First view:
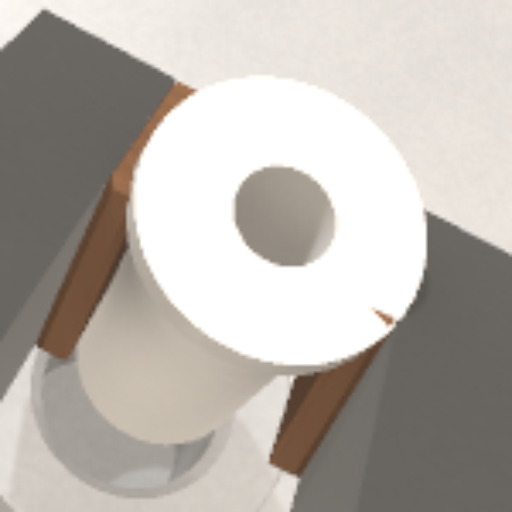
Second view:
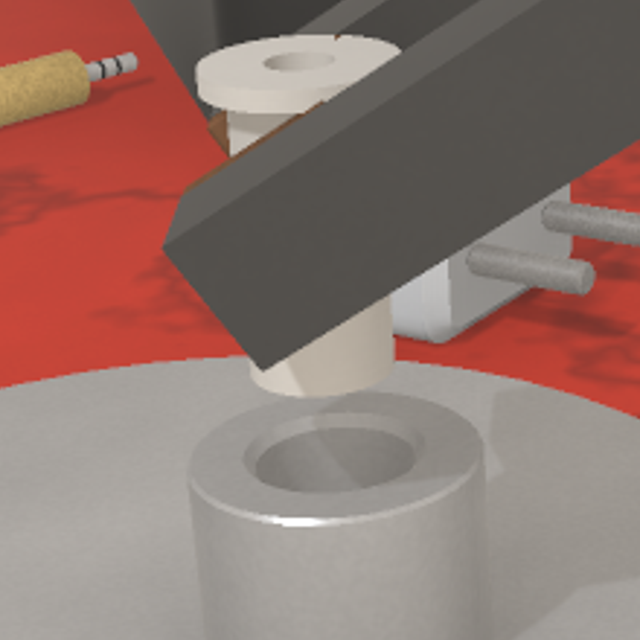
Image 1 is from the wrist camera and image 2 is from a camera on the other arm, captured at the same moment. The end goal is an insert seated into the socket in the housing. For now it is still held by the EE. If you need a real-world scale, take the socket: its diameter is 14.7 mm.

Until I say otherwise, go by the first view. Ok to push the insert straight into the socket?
Yes. It's lined up and straight, so slide it straight in.
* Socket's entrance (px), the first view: [134, 394]
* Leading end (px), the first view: [162, 358]
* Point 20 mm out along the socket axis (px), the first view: [202, 314]
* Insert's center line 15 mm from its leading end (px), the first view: [218, 292]
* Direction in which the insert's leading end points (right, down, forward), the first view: [-0.46, 0.39, 0.80]
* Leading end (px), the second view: [322, 367]
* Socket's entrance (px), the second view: [334, 451]
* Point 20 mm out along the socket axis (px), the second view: [318, 245]
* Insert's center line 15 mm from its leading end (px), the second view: [310, 208]
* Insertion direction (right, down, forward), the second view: [0.06, 0.93, 0.36]
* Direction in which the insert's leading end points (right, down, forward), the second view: [0.05, 0.93, 0.36]
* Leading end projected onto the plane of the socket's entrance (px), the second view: [329, 451]
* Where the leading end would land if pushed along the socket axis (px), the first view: [136, 389]
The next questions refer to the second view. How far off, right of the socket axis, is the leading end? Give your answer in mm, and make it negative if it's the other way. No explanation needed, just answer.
-0.5
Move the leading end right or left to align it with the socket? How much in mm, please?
Right, 0.5 mm
